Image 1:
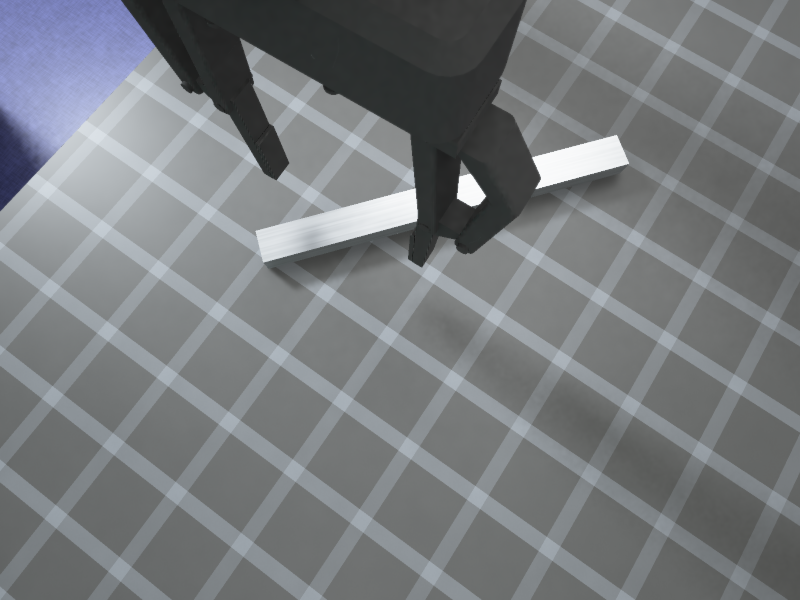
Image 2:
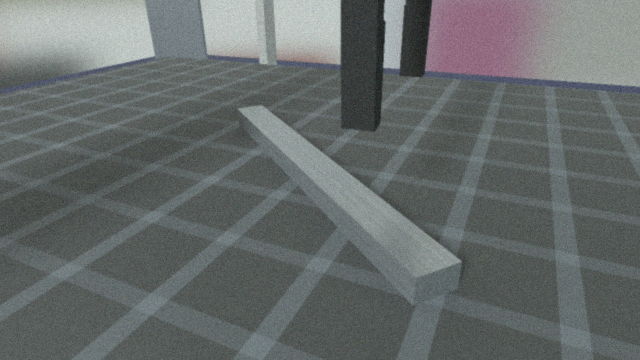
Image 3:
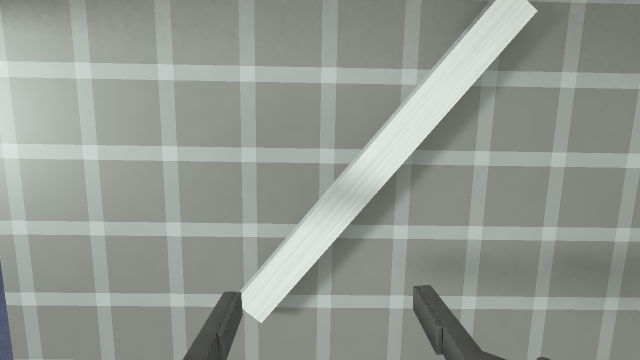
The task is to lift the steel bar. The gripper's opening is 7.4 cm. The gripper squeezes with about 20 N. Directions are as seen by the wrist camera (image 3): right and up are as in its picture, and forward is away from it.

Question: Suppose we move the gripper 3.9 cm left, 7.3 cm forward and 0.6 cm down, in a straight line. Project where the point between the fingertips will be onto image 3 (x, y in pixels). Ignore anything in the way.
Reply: (264, 271)

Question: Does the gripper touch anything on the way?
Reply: Yes

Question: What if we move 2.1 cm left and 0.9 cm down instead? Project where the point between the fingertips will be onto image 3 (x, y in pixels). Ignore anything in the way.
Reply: (279, 320)

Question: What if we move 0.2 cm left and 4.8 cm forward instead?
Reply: (322, 272)

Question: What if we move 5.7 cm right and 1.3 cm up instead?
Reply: (459, 269)

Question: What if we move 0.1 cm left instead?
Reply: (324, 300)

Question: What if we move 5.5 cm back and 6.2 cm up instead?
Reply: (331, 145)
